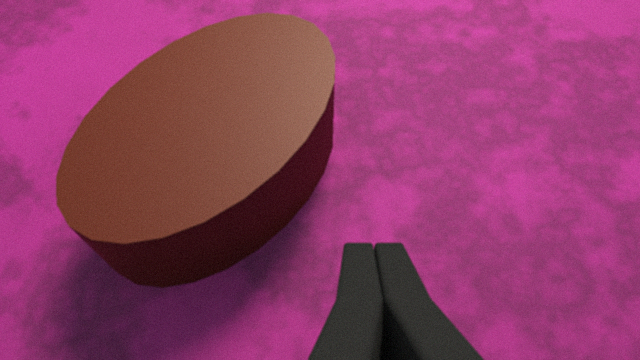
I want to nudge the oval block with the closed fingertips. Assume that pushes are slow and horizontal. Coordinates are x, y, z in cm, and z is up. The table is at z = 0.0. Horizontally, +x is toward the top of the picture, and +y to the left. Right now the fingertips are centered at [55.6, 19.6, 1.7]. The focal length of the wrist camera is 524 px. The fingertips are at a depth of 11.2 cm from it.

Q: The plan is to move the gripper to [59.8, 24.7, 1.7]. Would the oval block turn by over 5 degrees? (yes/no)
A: yes
